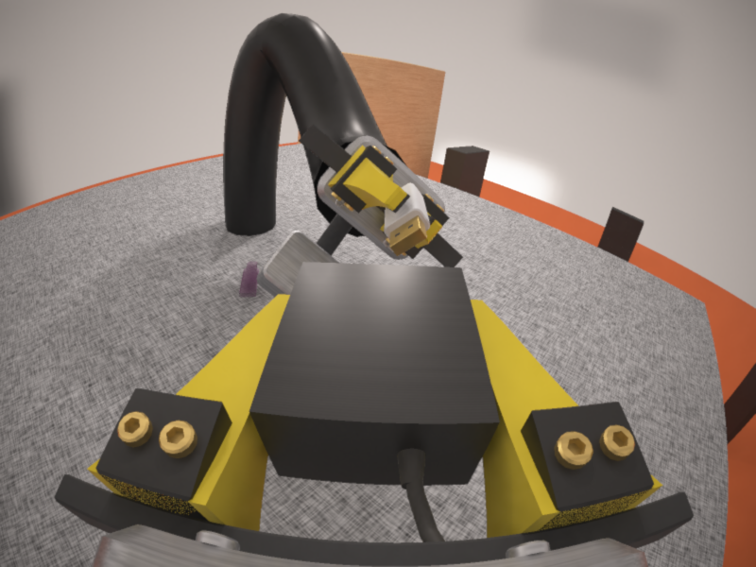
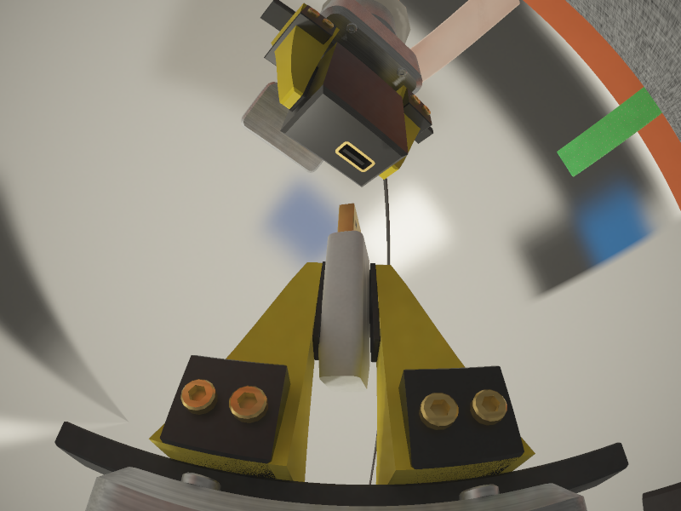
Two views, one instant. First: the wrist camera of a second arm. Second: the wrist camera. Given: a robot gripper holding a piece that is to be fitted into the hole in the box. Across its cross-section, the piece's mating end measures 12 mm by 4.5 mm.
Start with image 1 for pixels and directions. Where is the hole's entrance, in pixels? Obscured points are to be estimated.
(406, 295)

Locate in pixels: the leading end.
(408, 242)

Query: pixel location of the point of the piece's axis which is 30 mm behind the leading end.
(405, 211)

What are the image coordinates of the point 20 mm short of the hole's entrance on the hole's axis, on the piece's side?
(404, 256)

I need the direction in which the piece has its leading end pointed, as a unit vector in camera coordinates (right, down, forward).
[-0.04, 0.51, -0.86]

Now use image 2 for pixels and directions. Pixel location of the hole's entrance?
(355, 157)

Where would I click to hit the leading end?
(350, 217)

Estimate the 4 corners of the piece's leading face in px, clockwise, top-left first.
(338, 204), (354, 202), (360, 229), (346, 231)

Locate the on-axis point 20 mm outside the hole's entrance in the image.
(351, 196)

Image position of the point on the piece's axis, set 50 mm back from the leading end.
(344, 384)

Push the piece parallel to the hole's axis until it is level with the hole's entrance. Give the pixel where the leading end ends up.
(355, 160)

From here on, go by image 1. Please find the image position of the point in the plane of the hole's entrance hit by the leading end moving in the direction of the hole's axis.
(411, 292)

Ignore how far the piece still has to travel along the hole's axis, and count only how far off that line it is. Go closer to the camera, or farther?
Farther.

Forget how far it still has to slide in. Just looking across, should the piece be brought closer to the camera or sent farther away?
farther away

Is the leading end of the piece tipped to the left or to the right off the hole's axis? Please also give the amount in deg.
Right, 0.5°

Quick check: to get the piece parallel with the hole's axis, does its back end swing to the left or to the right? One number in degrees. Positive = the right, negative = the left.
0.5

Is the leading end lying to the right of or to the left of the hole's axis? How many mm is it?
Right, 1 mm

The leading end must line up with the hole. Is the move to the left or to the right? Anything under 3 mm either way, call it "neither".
neither

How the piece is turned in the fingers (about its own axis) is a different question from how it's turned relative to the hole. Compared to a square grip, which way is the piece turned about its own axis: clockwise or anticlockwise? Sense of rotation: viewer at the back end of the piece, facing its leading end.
Anticlockwise

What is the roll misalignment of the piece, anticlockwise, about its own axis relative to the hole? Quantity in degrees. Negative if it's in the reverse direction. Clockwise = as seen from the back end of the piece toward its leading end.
-37.1

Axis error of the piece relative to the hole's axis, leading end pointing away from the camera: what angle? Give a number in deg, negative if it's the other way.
-4.4
